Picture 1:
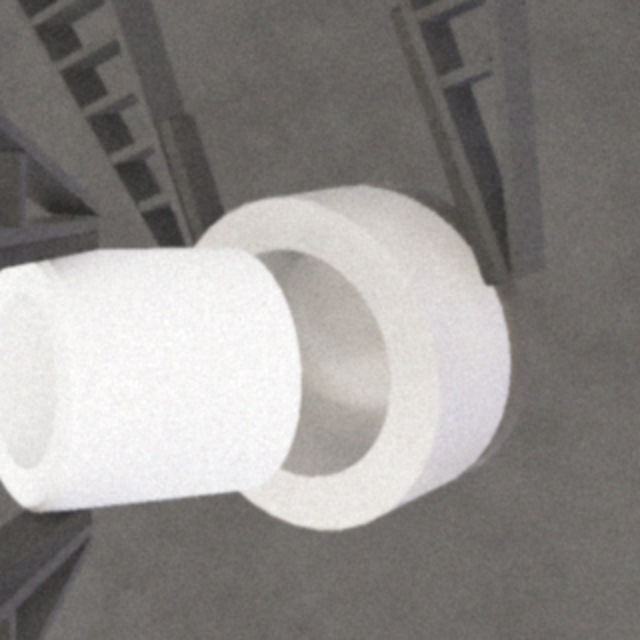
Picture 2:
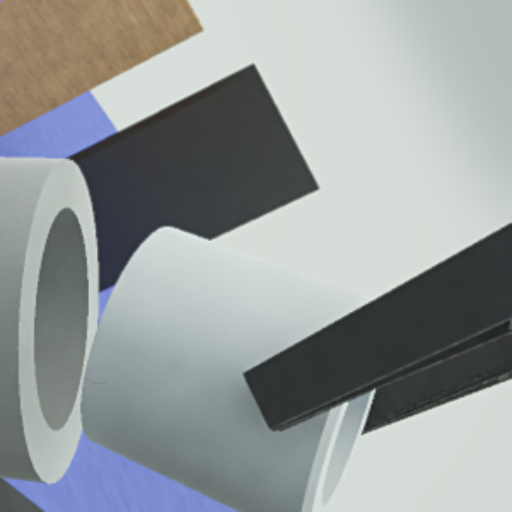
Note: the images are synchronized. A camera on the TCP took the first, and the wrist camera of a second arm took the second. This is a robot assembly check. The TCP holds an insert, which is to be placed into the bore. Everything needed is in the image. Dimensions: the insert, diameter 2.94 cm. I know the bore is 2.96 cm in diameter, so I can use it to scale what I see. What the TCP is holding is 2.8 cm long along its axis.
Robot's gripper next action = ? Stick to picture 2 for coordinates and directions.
Swing the insert's rear end 17.2 degrees toward the top of the picture and 7.9 degrees to the far side, pivoting on its leading end. Shift the insert 2 mm toward the top of the picture and 1 mm to the far side. Then slide it straight in.
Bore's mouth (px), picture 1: (292, 363)
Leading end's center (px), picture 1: (232, 366)
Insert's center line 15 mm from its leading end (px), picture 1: (124, 373)
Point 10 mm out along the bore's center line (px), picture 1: (243, 378)
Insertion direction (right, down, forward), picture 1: [0.71, -0.08, 0.70]
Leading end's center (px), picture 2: (135, 334)
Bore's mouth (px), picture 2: (63, 317)
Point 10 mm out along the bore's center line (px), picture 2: (137, 322)
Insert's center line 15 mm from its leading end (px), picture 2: (245, 379)
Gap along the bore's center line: 10 mm
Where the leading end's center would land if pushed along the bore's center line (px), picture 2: (60, 328)
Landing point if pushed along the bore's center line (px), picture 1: (281, 351)
